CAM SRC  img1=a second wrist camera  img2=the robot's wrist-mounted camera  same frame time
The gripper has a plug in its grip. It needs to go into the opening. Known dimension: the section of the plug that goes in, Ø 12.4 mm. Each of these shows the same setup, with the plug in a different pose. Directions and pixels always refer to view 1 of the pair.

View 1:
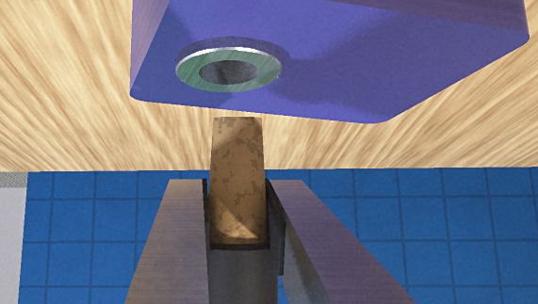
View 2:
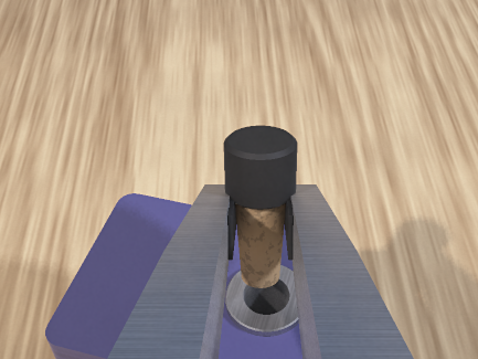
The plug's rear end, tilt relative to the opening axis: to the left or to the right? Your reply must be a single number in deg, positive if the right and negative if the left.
-1
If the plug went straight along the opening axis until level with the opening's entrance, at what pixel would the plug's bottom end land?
[236, 70]
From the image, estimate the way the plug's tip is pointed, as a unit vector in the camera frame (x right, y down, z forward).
[0.00, -1.00, -0.03]

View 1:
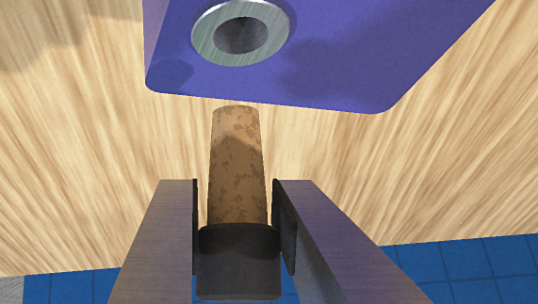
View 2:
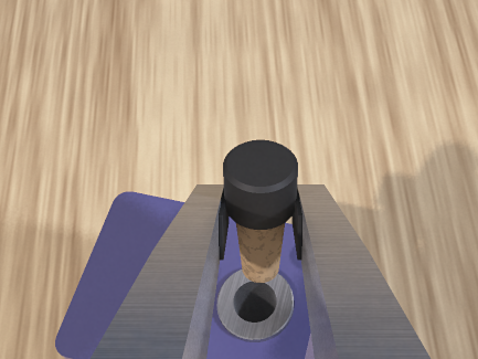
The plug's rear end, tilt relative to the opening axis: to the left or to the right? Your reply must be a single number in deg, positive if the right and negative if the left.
-6
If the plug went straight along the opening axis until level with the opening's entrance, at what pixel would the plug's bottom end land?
[227, 43]
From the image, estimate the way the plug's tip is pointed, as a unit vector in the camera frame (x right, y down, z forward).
[0.00, -0.97, 0.25]
